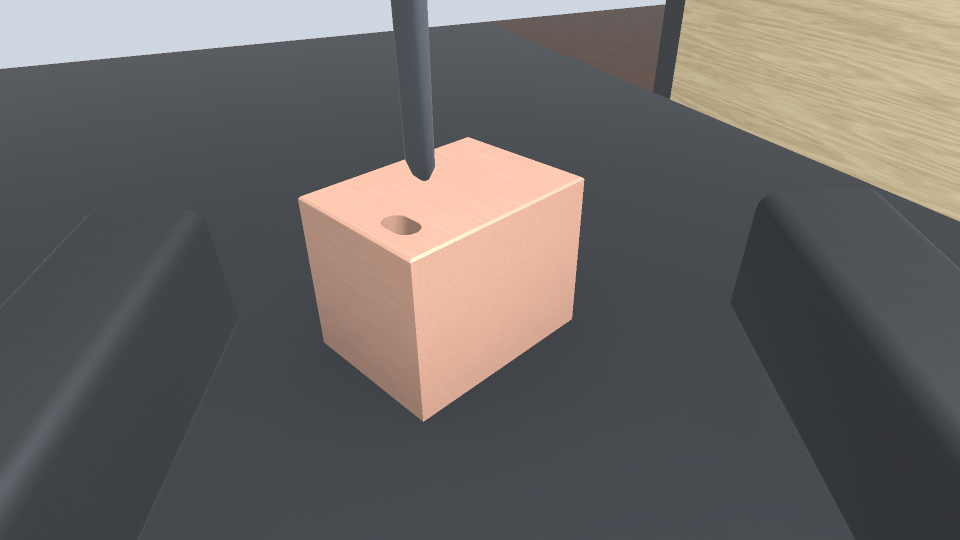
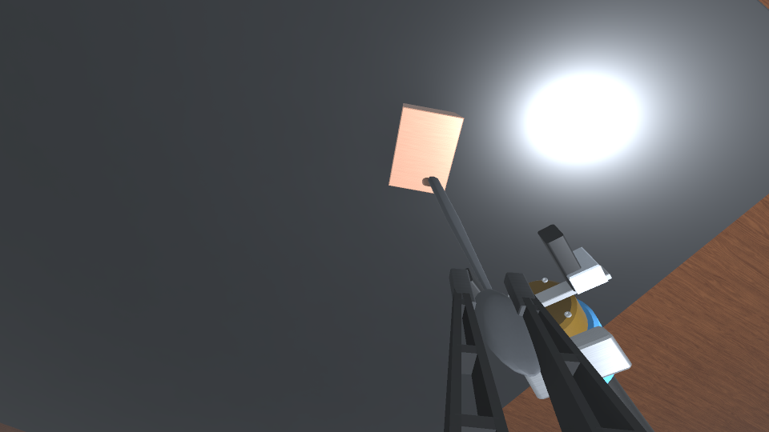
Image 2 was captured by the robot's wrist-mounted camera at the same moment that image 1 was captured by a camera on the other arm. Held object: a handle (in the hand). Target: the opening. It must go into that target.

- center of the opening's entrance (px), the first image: [400, 224]
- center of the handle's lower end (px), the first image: [420, 175]
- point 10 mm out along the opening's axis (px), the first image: [397, 188]
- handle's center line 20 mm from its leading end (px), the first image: [416, 105]
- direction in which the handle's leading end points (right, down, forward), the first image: [-0.02, 0.68, 0.73]
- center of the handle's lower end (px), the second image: [432, 177]
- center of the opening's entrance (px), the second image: [428, 182]
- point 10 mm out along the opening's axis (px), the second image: [429, 185]
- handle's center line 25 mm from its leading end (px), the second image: [439, 193]
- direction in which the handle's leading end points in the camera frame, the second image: [-0.10, -0.57, 0.81]
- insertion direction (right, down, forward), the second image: [0.06, -0.41, 0.91]
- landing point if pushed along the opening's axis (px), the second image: [431, 174]
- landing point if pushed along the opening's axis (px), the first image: [423, 215]
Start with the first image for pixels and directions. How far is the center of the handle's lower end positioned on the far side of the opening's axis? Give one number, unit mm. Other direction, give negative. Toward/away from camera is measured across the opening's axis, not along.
4
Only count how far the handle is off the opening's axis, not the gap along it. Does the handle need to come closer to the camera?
Yes.
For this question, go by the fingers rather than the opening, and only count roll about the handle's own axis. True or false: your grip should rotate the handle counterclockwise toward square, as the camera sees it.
True
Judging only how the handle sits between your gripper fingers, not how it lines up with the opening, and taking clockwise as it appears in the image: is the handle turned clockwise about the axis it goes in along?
Yes
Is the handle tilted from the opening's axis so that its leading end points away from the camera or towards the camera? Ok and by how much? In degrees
15° away
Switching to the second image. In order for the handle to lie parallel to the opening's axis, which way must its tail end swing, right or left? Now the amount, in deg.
6° left
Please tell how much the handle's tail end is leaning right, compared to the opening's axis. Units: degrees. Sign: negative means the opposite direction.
6
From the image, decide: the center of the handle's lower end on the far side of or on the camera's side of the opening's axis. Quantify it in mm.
7 mm to the camera's side
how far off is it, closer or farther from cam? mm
closer, 7 mm
